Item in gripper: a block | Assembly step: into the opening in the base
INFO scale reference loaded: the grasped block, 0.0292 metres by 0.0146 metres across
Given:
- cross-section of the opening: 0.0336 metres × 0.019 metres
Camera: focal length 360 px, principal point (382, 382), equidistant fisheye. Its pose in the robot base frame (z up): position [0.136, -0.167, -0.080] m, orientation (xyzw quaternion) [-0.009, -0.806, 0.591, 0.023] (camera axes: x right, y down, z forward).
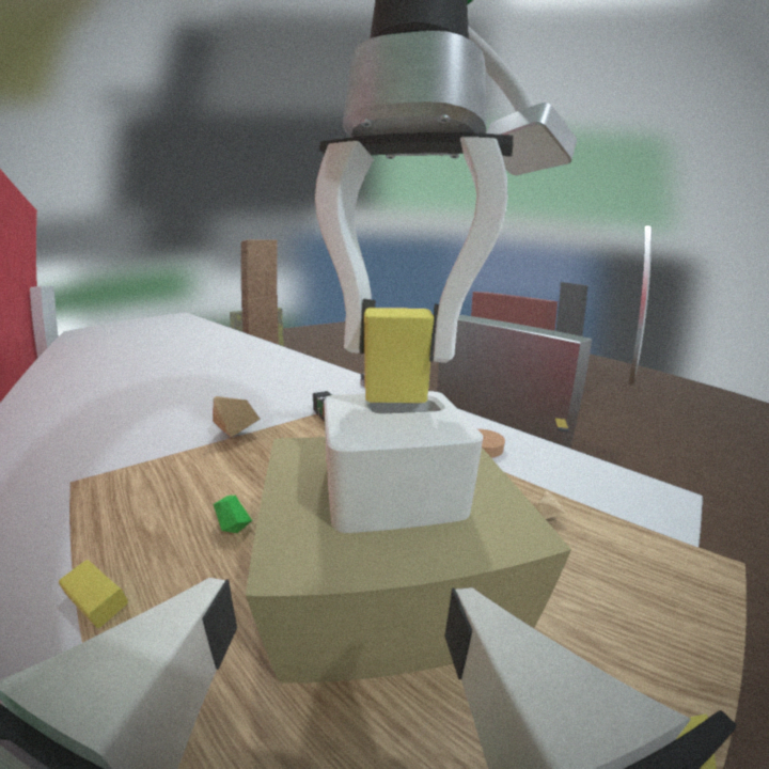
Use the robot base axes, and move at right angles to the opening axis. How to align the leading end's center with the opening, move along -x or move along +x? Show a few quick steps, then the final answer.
Move right ≈ 4.5 mm, along [-0.99, 0.11, 0.00]
Move farther from the camera ≈ 0.0 mm, along [-0.11, -0.99, 0.00]
x: 4.5 × -0.99 + 0.0 × -0.11 = -4.5 mm
=> -x
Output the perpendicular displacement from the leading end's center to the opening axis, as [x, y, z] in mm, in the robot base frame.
[-4.4, 0.5, 0.0]
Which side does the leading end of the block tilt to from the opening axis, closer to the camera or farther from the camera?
farther
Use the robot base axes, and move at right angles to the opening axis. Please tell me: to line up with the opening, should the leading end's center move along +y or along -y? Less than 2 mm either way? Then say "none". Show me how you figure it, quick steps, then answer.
Move right ≈ 4.5 mm, along [-0.99, 0.11, 0.00]
Move farther from the camera ≈ 0.0 mm, along [-0.11, -0.99, 0.00]
y: 4.5 × 0.11 + 0.0 × -0.99 = 0.5 mm
=> none
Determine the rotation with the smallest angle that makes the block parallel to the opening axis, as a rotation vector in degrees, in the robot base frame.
[9, -1, 0]
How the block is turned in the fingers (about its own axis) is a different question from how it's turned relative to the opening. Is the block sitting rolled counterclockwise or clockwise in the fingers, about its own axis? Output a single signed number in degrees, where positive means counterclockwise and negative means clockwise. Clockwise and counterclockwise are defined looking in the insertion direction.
17
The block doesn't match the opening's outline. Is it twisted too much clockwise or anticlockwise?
clockwise
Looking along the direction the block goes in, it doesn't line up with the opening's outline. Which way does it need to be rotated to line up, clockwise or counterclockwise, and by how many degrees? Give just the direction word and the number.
counterclockwise 10
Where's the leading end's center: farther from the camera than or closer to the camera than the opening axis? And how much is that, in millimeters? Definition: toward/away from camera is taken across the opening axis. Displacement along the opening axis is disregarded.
0.0 mm
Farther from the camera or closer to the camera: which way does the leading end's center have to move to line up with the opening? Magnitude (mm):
0.0 mm
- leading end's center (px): (396, 395)
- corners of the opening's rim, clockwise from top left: (367, 398), (432, 396), (444, 409), (373, 412)
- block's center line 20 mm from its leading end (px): (397, 356)
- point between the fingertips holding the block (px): (399, 355)
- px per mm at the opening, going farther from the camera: 0.7
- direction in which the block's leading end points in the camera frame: [-0.01, 0.89, 0.45]
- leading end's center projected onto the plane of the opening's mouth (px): (395, 403)
